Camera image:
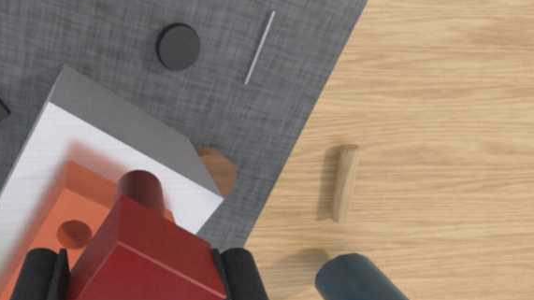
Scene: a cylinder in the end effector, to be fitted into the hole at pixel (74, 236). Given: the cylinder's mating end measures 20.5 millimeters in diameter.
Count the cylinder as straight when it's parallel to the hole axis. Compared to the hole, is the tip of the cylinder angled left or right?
Right.
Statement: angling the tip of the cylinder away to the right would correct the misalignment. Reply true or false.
false
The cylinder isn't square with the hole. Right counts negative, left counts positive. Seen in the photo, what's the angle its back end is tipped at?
6°
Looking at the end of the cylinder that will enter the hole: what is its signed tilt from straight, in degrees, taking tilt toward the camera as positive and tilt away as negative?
-3°
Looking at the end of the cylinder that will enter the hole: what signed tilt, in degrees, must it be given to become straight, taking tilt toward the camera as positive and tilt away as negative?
3°
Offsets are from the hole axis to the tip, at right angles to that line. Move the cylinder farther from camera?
Yes
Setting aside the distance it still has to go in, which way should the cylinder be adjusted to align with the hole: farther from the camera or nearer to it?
Farther
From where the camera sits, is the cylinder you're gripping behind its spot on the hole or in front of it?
In front
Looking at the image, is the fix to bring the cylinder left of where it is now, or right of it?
The fix is to bring it left.
